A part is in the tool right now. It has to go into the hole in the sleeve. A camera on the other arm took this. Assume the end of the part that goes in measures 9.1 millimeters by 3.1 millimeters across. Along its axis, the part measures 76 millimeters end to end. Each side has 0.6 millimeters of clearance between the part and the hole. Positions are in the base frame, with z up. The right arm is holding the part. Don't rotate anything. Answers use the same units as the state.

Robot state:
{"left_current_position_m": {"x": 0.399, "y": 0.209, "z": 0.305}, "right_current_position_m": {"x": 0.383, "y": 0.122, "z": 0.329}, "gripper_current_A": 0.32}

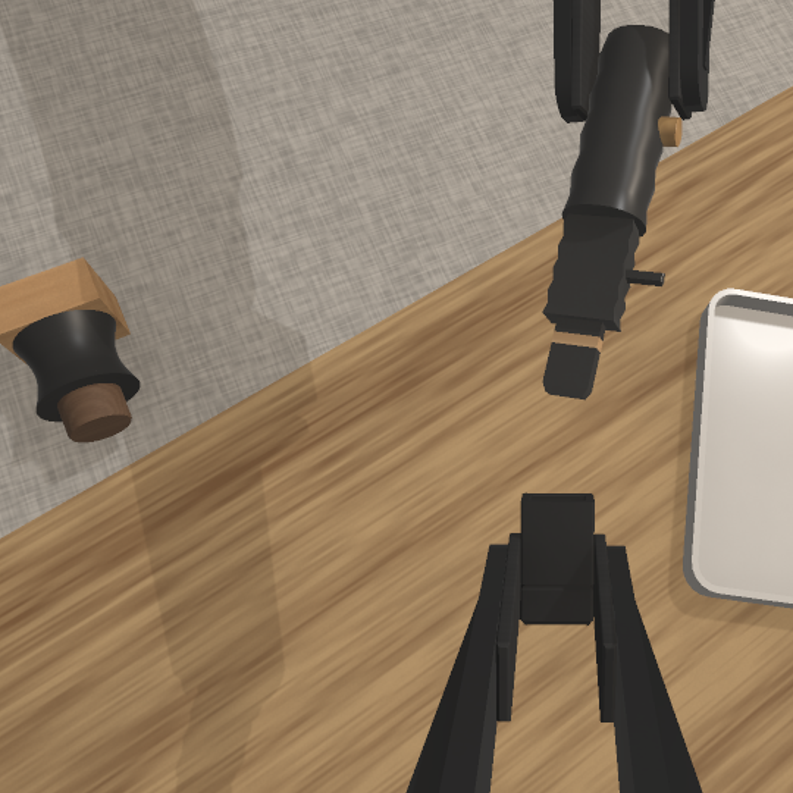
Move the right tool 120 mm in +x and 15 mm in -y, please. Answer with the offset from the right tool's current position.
{"x": 0.120, "y": -0.015, "z": 0.000}
